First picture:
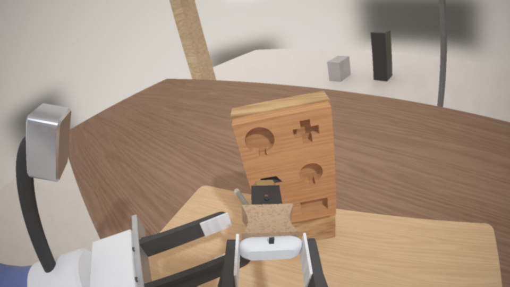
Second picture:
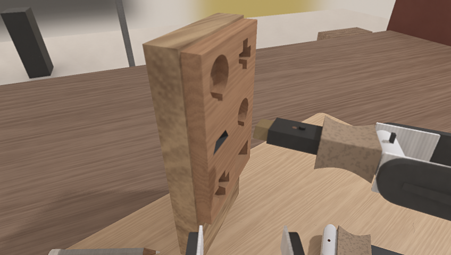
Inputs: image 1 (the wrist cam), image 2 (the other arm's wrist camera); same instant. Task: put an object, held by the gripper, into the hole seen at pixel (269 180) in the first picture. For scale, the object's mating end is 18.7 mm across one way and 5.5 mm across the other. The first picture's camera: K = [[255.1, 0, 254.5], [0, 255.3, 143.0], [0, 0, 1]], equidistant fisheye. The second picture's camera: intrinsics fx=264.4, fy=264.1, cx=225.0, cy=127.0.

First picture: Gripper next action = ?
Roll the object 12° counterclockwise, as seen from its tail end. Move the object 4 mm right and 16 mm away from the camera. Then push it straight in.
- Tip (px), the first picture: (264, 182)
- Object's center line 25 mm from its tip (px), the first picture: (266, 206)
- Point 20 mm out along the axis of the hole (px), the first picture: (270, 196)
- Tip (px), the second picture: (257, 126)
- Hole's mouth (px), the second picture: (221, 140)
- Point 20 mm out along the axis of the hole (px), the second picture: (252, 148)
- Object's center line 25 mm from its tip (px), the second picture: (306, 137)
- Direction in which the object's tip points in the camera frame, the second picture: [-0.92, -0.21, 0.32]
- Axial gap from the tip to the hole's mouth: 23 mm
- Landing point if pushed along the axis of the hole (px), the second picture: (219, 117)
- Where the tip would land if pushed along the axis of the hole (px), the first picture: (263, 165)
